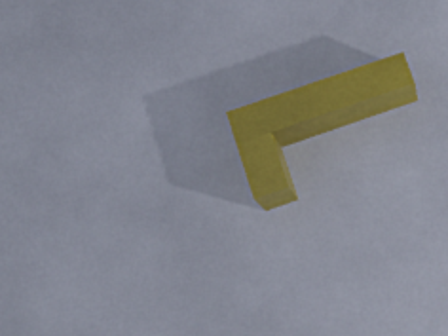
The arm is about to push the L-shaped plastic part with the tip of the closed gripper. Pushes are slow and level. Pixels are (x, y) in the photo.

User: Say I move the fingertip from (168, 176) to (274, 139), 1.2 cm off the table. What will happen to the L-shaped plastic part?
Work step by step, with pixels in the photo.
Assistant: In the photo, it goes mostly right.
The center of mass is at (311, 121).
The push's line passes through the center of mass.
Pushing right, through the center of mass, slides it with almost no turn.
Answer: It slides along with almost no turn.
